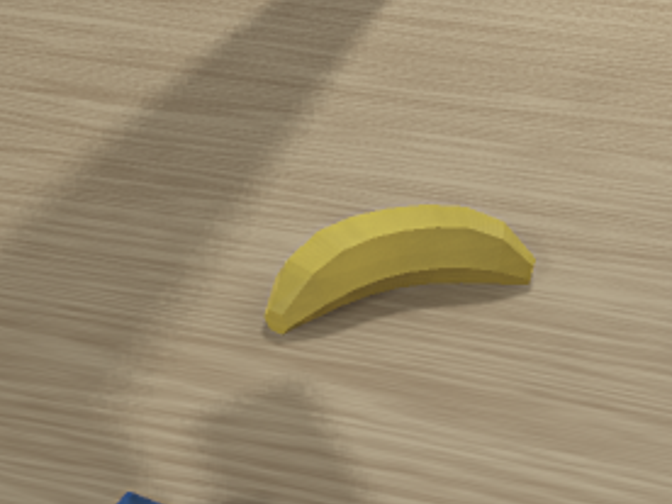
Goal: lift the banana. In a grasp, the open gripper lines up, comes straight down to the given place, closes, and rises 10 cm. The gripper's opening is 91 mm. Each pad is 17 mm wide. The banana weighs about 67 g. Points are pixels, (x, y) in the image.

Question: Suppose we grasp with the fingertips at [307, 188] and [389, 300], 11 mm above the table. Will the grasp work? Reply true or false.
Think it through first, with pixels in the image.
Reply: Way in: clear.
The fingers overlap it by 19 mm from their tips.
Width at the pads: 35 mm
Once gripped, the pads press on it about 10° from head-on.
Weight: about 67 g
Center of mass: [397, 257], 15 mm horizontally from the middle of where it's gripped
The pads can hold that.
Answer: true
